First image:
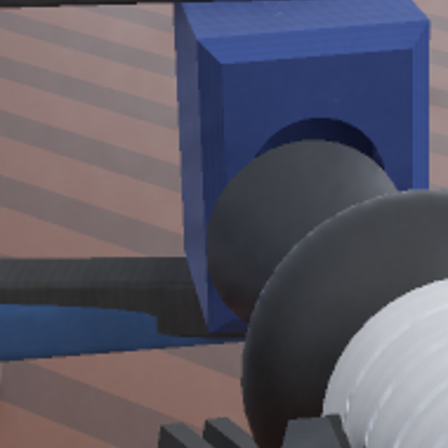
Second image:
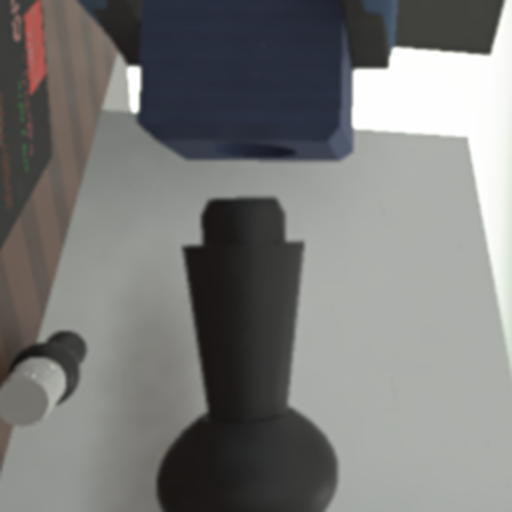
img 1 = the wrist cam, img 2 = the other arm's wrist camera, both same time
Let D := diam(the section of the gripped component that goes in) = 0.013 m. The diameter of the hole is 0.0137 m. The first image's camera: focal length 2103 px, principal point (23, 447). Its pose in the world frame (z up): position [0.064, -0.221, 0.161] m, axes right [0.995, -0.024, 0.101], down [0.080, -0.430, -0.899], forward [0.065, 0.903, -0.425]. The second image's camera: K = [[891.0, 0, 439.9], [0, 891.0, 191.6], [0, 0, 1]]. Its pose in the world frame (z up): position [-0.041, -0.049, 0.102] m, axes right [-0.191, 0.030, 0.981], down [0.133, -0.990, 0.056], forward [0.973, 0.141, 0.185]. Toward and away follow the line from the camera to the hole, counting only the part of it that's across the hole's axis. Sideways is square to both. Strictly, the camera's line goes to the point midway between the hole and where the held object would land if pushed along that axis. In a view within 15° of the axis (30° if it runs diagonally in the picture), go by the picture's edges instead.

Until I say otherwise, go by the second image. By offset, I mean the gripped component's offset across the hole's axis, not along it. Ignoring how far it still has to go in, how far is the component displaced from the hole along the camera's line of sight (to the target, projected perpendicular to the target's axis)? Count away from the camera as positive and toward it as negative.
-3.7 mm

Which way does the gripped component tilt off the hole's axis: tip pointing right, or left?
left

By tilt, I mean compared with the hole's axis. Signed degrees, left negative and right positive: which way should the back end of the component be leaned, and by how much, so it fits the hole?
-3°
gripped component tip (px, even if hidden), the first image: (288, 221)
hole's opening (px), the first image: (316, 185)
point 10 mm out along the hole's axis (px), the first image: (332, 216)
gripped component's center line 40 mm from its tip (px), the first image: (409, 355)
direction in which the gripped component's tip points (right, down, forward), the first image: [-0.12, -0.36, 0.92]
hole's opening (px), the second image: (254, 151)
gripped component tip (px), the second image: (243, 198)
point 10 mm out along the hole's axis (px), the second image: (252, 212)
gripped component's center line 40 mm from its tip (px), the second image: (248, 456)
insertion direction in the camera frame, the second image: [0.01, -0.99, 0.14]
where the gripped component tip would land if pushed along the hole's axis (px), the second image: (245, 146)
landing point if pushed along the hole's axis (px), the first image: (276, 195)
